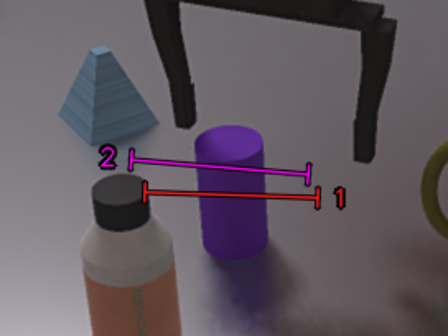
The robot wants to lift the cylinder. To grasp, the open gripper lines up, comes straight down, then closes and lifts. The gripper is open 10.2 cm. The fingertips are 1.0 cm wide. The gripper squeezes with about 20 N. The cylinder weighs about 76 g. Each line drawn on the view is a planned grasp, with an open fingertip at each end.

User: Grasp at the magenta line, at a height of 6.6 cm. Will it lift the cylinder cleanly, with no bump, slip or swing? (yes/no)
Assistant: no
